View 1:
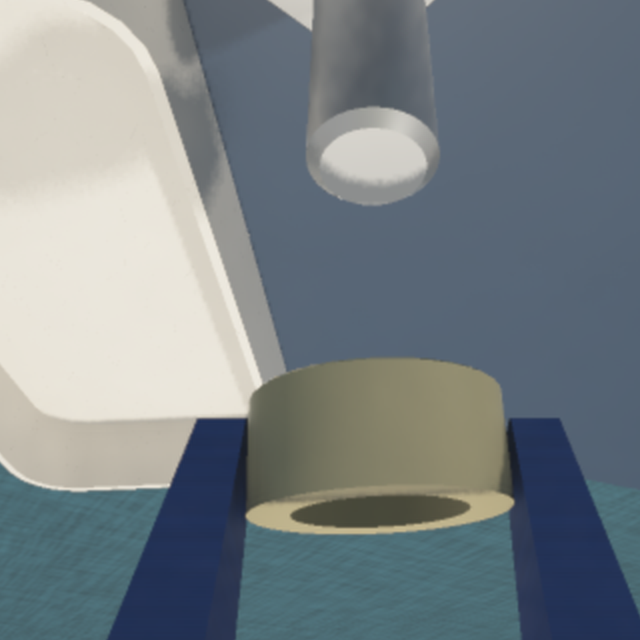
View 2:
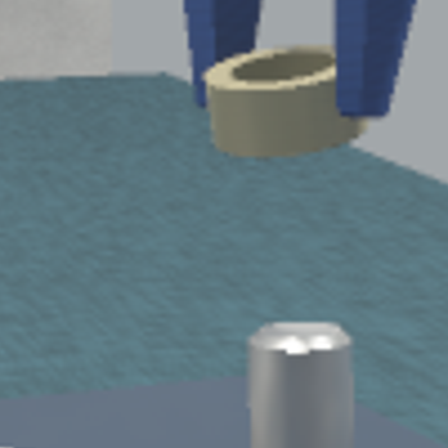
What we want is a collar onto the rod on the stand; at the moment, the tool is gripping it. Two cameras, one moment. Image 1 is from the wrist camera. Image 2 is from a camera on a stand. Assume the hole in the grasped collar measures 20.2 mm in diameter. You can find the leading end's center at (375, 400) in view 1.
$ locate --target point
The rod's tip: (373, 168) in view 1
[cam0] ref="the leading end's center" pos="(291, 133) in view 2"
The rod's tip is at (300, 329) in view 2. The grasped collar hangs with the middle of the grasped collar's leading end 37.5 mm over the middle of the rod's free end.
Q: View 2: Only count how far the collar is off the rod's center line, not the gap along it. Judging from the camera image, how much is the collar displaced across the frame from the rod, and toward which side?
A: 1 mm toward the left
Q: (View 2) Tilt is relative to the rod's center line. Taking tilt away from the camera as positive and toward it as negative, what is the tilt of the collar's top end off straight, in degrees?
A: -10°
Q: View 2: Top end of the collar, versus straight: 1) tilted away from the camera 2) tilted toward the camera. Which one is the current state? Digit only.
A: 2
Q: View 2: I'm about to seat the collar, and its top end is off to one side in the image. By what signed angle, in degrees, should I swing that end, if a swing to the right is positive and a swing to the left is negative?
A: 6°
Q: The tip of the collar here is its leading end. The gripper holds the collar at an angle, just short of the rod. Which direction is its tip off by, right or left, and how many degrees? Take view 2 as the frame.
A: Right, 6 degrees
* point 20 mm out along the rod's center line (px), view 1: (375, 277)
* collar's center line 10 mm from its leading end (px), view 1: (379, 485)
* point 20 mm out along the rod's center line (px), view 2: (298, 225)
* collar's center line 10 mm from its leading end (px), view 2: (285, 82)
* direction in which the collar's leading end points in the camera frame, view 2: [0.14, 0.96, 0.22]
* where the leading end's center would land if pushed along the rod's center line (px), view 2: (295, 330)
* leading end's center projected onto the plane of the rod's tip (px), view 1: (370, 173)
